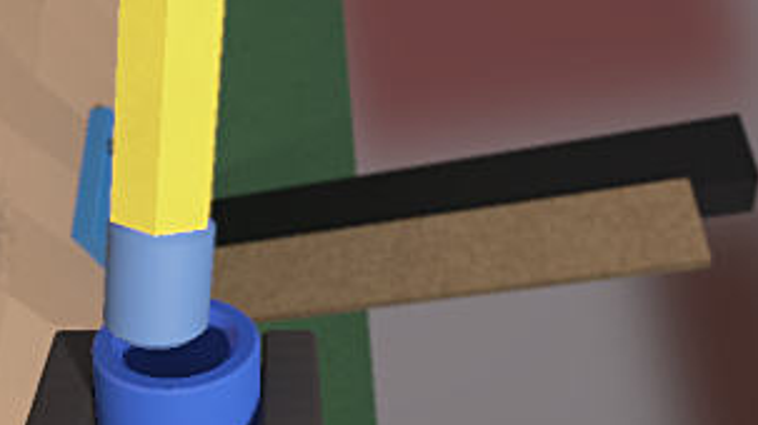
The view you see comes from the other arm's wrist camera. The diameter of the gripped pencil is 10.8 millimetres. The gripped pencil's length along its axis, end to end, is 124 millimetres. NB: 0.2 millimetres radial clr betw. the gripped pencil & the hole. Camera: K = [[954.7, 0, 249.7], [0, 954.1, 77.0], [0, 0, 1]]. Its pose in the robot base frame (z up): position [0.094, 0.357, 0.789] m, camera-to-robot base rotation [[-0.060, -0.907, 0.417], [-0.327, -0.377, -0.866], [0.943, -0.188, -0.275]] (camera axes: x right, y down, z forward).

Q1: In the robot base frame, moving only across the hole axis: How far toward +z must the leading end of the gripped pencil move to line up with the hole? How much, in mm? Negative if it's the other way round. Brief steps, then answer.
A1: Move to the right ≈ 2.1 mm, along [0.03, -0.39, 0.92]
Move further from the camera ≈ 1.0 mm, along [0.69, -0.66, -0.30]
z: 2.1 × 0.92 + 1.0 × -0.3 = 1.6 mm
So: 1.6
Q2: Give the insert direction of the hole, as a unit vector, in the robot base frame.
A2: [-0.72, -0.64, -0.25]
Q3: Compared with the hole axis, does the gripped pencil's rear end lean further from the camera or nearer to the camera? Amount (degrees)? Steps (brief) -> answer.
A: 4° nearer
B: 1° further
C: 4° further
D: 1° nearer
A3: If it were straight, the gripped pencil would be seen about 57° from end-on
It's seen about 61° from end-on
Its rear end leans 61 - 57 = 4° further from the camera, so its leading end points nearer to the camera
So: C
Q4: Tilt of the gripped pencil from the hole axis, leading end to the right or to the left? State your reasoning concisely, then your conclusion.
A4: Leading end at (155, 326)
30 mm back along its center line: (171, 42)
If it were straight, that would be at (139, 49)
The difference has a component of 31.9 px to the right
At about 10.64 px/mm, that's 31.9 / 10.64 = 3.0 mm
Its rear end leans asin(3.0 / 30) = 6° that way, so its leading end points to the left
So: Left
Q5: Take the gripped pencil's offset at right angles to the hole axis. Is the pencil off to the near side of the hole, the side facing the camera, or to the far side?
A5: near
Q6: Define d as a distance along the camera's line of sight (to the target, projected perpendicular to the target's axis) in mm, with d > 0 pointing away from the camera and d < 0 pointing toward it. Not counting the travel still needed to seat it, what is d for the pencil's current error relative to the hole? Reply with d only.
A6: -1.0
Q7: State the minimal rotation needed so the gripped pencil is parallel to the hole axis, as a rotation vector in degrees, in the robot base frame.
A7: [-4, 2, 6]
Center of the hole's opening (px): (175, 338)
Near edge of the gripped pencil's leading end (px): (156, 348)
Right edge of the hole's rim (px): (229, 334)
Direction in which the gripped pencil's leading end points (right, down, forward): [-0.07, 0.97, 0.23]
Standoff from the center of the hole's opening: 2.3 mm
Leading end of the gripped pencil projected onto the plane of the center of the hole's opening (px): (156, 345)
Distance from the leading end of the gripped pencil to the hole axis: 2.3 mm
